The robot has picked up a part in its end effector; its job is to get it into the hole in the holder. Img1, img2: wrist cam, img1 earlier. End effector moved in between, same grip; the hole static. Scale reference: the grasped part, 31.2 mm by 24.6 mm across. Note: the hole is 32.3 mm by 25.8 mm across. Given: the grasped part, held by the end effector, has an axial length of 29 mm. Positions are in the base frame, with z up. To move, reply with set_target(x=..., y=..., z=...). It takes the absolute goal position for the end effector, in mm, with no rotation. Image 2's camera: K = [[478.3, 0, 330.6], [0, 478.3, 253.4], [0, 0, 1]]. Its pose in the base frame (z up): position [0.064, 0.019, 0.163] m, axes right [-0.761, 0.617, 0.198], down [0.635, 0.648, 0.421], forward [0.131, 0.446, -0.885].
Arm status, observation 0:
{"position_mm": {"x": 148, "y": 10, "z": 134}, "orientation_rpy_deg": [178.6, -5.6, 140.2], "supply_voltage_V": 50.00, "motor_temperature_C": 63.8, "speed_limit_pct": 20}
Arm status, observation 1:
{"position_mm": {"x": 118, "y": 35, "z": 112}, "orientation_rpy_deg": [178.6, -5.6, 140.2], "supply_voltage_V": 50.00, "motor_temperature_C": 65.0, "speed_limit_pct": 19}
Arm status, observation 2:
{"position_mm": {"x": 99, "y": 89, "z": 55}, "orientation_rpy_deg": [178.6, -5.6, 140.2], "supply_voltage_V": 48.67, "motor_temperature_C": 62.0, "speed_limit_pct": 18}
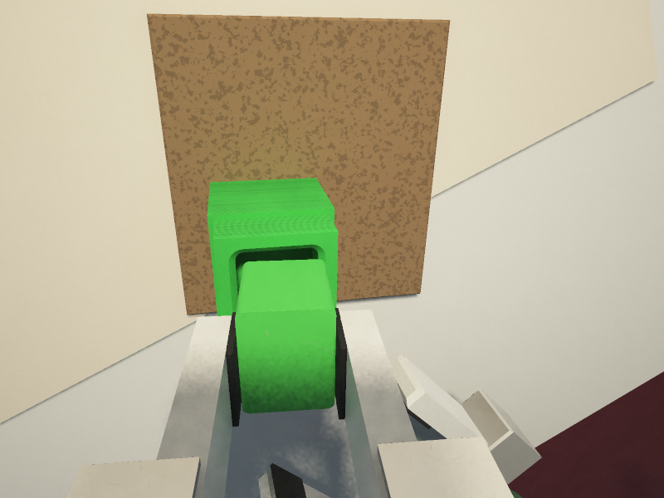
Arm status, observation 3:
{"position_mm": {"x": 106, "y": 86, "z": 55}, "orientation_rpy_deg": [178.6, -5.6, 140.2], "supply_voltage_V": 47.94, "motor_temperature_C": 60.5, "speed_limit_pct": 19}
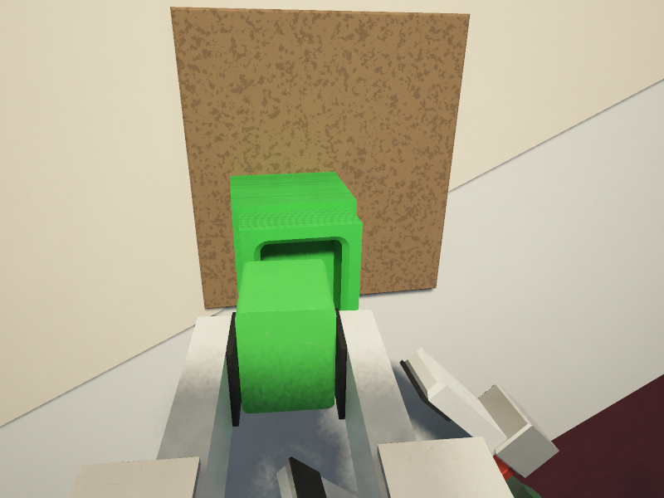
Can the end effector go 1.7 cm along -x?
set_target(x=89, y=86, z=55)

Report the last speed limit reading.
19%
